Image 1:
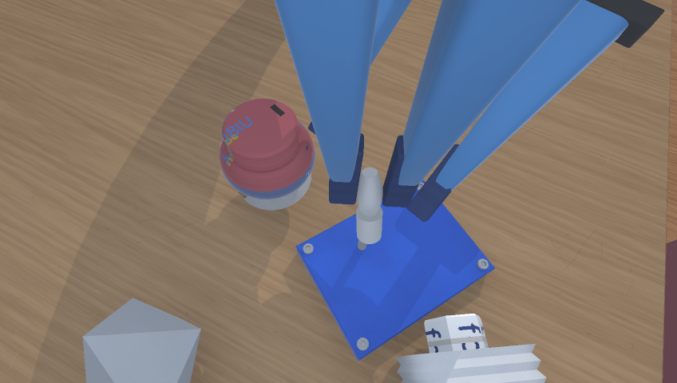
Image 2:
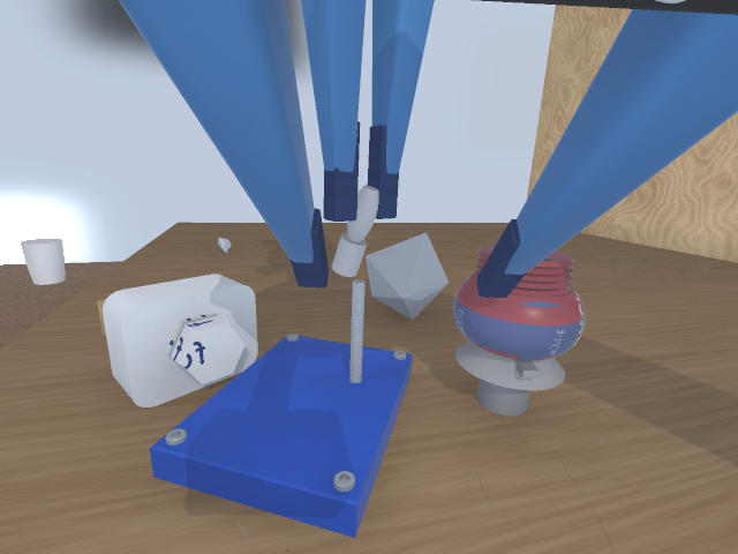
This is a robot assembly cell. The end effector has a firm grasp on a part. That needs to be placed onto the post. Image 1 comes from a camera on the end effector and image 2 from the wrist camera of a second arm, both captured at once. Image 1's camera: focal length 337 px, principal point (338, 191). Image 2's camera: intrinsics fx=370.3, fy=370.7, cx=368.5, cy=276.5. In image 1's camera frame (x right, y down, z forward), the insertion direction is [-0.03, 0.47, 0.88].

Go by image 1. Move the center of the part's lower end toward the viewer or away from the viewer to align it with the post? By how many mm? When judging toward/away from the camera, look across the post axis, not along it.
10.6 mm away

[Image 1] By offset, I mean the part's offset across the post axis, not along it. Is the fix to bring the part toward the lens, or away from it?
Away from the lens, 10.6 mm.

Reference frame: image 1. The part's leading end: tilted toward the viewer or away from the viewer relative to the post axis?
toward

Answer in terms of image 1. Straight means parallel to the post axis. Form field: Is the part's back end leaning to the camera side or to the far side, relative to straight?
The back end leans 17° to the far side.

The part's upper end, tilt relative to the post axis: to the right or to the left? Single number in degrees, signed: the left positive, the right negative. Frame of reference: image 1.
+10

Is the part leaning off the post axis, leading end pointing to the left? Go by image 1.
no
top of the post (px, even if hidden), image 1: (370, 214)
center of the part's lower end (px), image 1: (369, 234)
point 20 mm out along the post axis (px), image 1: (375, 194)
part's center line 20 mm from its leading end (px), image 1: (369, 203)
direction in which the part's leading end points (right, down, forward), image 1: [0.06, 0.73, 0.68]
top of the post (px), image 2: (358, 281)
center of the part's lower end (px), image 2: (344, 270)
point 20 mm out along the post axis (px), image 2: (360, 231)
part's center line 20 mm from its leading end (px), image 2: (358, 227)
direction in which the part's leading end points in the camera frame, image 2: [-0.31, 0.85, 0.42]
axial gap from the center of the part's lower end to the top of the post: 1.9 mm
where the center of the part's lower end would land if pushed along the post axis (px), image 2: (343, 274)
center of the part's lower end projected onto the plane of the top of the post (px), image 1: (368, 236)

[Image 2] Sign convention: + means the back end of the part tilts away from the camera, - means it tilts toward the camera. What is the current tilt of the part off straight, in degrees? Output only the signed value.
-11

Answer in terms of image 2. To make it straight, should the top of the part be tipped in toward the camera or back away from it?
It should be tipped 11 degrees back away from the camera.
